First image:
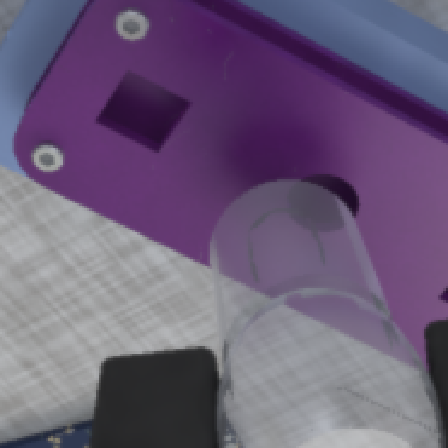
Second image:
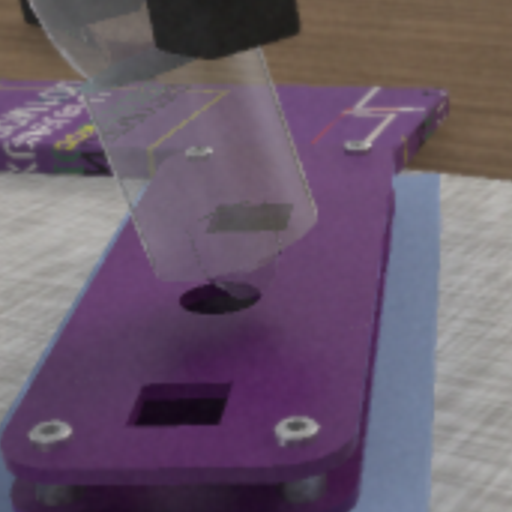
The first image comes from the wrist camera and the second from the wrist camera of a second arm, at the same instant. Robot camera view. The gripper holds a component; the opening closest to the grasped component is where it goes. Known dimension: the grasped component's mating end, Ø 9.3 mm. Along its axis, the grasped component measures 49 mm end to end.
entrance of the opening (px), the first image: (322, 203)
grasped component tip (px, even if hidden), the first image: (279, 227)
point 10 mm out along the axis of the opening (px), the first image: (323, 257)
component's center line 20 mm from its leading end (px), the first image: (301, 316)
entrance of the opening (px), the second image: (220, 297)
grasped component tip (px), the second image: (253, 289)
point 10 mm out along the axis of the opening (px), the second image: (211, 216)
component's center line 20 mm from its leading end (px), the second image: (190, 121)
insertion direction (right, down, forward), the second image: [0.06, 0.86, 0.50]
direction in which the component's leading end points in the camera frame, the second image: [0.32, 0.84, 0.44]
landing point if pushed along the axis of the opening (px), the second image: (255, 310)
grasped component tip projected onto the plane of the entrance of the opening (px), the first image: (279, 214)

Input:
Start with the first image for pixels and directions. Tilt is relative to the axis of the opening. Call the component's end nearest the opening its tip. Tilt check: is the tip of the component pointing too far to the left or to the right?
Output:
left

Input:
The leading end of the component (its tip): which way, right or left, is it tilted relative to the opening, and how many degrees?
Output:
Left, 9°

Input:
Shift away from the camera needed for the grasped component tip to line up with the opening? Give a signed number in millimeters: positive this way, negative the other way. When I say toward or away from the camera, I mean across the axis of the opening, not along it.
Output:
-2.0

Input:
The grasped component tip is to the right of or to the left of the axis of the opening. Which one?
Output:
left

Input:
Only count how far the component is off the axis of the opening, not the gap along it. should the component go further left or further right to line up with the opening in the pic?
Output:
further right

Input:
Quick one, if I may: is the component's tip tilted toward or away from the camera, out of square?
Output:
Away

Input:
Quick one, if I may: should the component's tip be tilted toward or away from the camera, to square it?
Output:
Toward

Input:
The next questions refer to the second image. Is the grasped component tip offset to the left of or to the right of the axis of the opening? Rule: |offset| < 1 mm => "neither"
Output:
right
